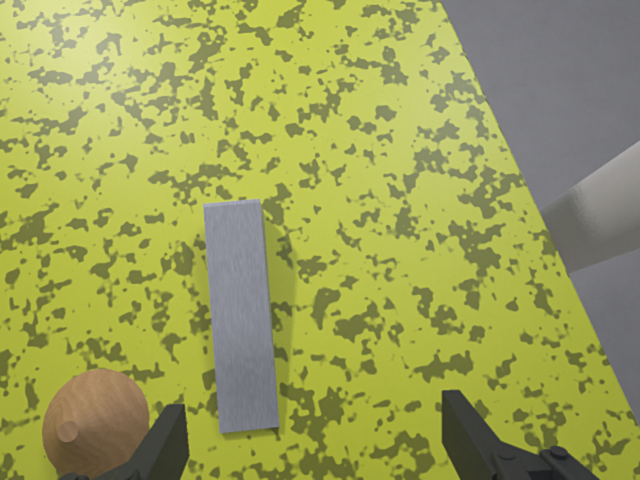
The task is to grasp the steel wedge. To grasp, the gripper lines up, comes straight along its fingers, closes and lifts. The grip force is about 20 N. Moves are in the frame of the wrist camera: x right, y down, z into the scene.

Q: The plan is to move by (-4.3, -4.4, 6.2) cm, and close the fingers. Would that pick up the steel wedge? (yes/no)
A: yes

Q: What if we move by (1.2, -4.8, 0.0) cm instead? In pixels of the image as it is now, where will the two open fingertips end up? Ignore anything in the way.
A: (219, 300) and (472, 288)

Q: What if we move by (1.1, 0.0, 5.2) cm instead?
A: (241, 385) and (435, 375)

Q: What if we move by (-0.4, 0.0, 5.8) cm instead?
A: (212, 381) and (402, 372)

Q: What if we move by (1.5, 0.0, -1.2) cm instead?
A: (220, 445) and (493, 430)

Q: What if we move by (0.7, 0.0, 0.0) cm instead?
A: (205, 430) and (459, 416)

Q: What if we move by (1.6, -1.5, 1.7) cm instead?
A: (238, 377) and (469, 365)

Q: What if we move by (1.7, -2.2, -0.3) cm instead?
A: (231, 373) and (489, 360)

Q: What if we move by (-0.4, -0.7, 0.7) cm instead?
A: (182, 405) and (426, 392)
